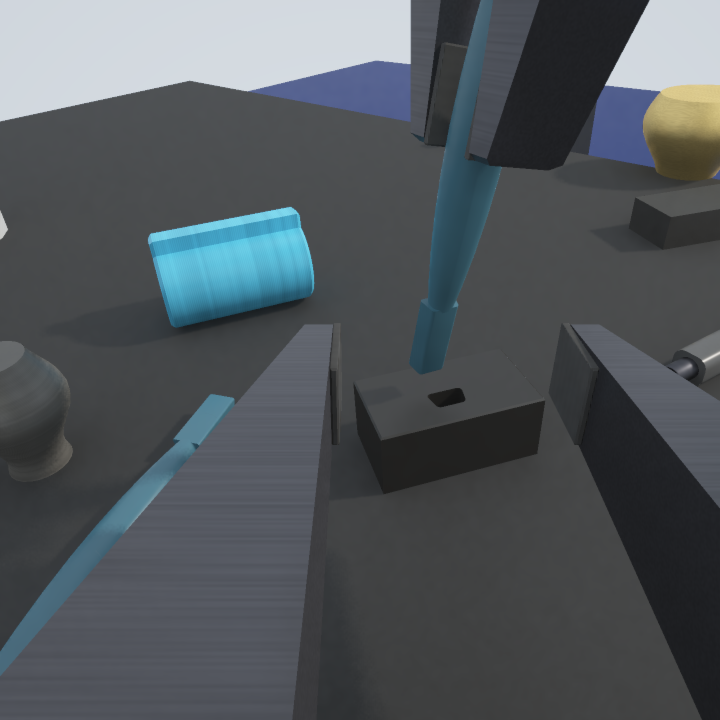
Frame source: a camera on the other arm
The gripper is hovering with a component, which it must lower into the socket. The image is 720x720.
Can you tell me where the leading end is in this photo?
(426, 365)
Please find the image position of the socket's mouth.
(447, 397)
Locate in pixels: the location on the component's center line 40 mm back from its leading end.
(460, 216)
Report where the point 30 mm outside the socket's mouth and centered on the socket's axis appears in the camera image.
(451, 286)
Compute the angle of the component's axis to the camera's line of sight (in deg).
46°
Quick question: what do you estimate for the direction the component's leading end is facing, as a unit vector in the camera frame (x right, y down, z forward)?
[-0.08, 0.71, 0.70]
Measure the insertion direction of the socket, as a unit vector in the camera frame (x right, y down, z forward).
[0.06, 0.81, 0.58]
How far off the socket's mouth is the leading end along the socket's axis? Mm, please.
8 mm
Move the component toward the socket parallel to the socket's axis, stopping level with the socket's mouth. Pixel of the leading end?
(426, 390)
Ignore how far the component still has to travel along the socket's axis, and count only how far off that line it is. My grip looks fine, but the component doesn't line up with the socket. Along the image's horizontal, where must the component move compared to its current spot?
To the right of it.
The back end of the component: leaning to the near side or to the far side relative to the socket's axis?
near side
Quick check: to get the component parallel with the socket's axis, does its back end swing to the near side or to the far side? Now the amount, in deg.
far side, 8°
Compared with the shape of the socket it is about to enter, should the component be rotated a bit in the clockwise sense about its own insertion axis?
Yes
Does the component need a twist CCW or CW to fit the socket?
It needs an 8° twist CW.
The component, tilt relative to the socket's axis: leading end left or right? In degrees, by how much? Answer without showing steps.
left, 9°
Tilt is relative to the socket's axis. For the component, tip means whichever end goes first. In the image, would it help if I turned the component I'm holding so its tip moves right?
Yes
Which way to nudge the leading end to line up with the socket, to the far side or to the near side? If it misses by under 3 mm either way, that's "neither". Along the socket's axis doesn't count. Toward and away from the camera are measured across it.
neither
